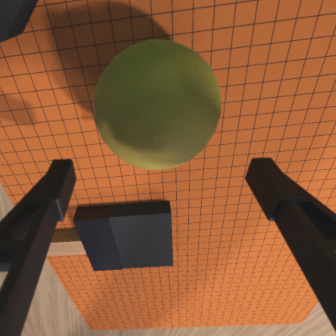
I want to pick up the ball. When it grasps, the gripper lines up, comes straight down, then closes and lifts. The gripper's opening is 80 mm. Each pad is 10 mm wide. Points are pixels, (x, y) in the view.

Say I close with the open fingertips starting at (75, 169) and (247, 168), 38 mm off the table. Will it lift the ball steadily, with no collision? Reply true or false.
false
